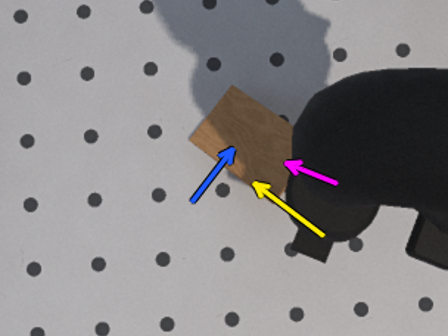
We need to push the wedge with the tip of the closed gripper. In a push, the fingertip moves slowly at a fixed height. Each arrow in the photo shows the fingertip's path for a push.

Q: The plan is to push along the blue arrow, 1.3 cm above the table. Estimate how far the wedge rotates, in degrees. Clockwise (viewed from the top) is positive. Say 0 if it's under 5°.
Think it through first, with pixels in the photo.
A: The push goes from [192, 200] to [232, 149].
In the photo, it goes mostly up.
The center of mass is at [264, 151].
The push's line passes left of the center of mass.
Pushing up, left of the center of mass, turns it clockwise.
Answer: 21
